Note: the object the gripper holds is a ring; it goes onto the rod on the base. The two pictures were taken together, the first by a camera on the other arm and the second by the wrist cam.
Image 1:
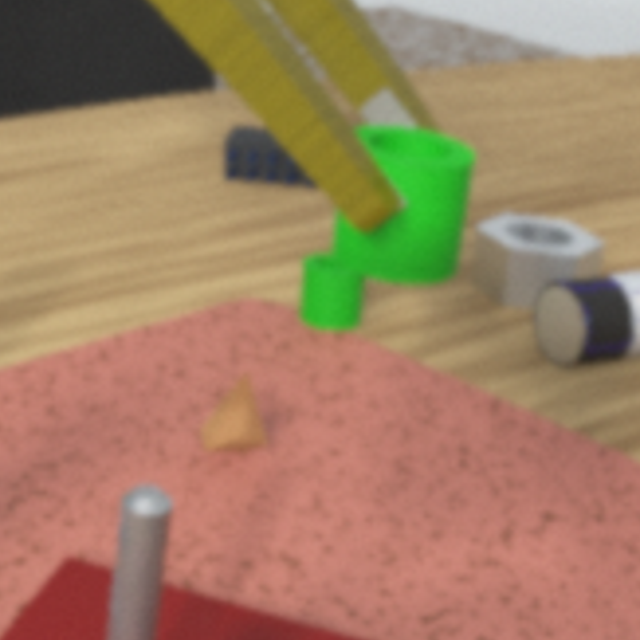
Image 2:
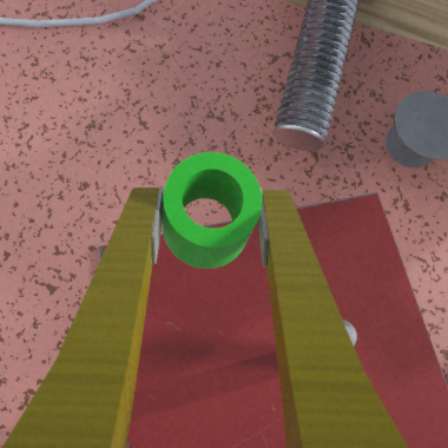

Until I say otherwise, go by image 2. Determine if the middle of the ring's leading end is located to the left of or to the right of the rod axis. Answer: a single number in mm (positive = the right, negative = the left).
-36.2
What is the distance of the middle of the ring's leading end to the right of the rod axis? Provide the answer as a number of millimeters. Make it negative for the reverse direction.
-36.2
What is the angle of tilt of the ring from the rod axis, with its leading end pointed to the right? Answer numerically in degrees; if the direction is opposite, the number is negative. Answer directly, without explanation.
-2
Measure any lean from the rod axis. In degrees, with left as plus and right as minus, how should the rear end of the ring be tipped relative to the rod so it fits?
+2°
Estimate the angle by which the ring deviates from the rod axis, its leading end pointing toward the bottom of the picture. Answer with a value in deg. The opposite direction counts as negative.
0
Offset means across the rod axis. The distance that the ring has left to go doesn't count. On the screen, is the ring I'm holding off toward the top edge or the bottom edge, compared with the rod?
top
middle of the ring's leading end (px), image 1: [394, 260]
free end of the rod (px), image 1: [148, 491]
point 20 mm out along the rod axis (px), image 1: [161, 369]
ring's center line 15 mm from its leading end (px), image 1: [407, 168]
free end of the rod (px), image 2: [343, 334]
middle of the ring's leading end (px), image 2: [205, 224]
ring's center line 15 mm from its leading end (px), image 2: [211, 203]
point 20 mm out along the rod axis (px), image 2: [363, 322]
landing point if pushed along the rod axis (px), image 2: [201, 259]
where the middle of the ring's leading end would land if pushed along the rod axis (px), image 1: [362, 445]
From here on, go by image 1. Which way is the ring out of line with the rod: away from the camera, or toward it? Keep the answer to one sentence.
It is out of line away from the camera.
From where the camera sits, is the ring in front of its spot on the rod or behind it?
behind
